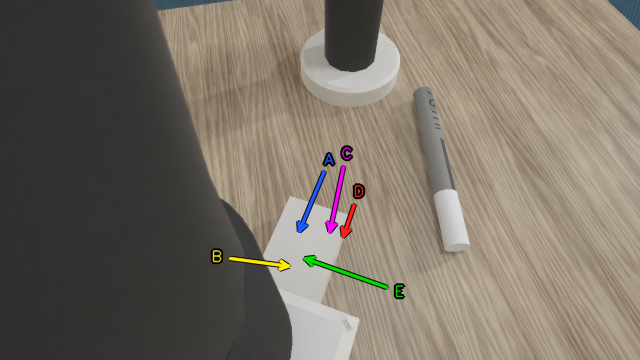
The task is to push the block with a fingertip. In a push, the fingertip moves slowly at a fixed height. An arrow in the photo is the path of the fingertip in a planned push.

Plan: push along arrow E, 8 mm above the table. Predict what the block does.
It slides along with almost no turn.
